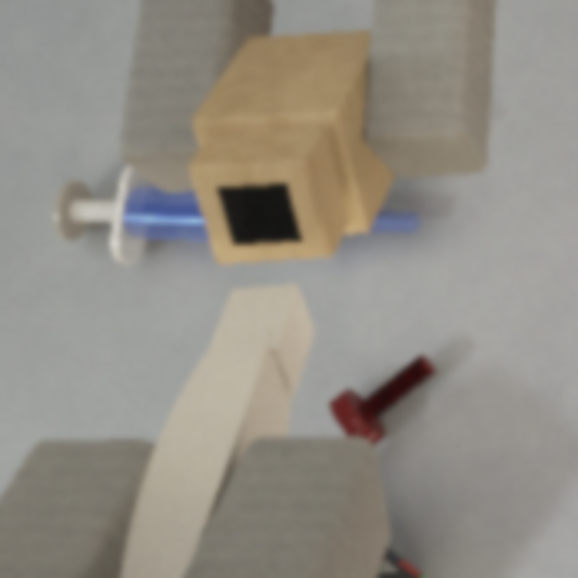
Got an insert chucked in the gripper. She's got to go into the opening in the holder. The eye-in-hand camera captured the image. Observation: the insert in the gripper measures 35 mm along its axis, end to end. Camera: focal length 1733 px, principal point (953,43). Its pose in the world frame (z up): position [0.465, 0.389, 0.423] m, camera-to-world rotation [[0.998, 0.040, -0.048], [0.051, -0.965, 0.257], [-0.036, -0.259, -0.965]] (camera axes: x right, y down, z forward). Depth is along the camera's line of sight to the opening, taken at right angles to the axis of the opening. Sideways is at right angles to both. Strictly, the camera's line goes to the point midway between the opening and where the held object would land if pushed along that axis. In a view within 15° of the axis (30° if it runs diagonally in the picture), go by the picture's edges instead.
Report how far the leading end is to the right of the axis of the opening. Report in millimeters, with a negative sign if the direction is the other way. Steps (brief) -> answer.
Leading end at (274,309), opening at (259,214)
Gap along the axis ≈ 9.9 mm
Pushed straight in, it lands at (307,246)
Its miss has a component of 56.7 px to the right
Scale that way ≈ 11.26 px/mm
Offset = 56.7 / 11.26 = 5.0 mm
Answer: 5.0

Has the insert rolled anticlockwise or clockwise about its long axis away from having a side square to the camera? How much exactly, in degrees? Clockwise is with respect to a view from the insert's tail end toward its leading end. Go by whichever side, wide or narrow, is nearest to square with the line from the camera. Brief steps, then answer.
Across its leading end, its midline runs from (241,312) to (307,306)
Square to the camera, that would run from (241,300) to (307,318)
So it's rolled about 29° anticlockwise
Answer: 29° anticlockwise

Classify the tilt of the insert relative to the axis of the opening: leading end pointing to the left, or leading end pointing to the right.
left

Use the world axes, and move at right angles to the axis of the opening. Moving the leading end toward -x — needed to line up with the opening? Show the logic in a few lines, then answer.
Move to the right ≈ -5.0 mm, along [0.85, -0.33, -0.42]
Move away from the viewer ≈ -1.0 mm, along [-0.52, -0.67, -0.53]
x: -5.0 × 0.85 + -1.0 × -0.52 = -3.7 mm
Answer: yes

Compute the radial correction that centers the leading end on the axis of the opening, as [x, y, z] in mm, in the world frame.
[-3.7, 2.4, 2.6]

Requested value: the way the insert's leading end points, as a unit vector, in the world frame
[-0.14, 0.75, -0.64]

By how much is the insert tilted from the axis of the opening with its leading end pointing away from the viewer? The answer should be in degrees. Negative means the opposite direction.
-5

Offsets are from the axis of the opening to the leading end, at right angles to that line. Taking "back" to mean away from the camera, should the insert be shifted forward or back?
forward
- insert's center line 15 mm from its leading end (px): (229,437)
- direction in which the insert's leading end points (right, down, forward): [-0.08, -0.57, 0.82]
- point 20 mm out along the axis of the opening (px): (182,347)
